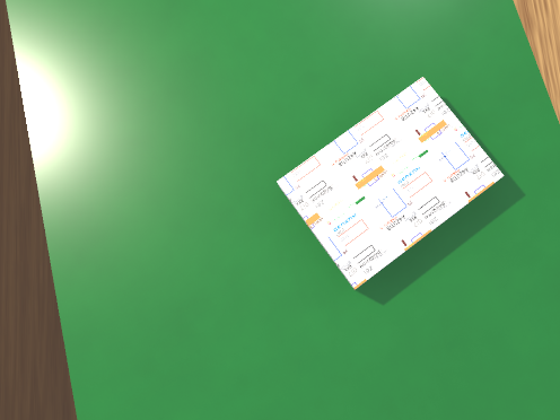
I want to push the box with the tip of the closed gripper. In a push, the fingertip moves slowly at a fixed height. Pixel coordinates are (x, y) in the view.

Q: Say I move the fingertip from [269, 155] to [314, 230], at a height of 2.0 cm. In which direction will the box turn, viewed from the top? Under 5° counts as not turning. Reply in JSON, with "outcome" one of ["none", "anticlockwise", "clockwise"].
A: {"outcome": "anticlockwise"}
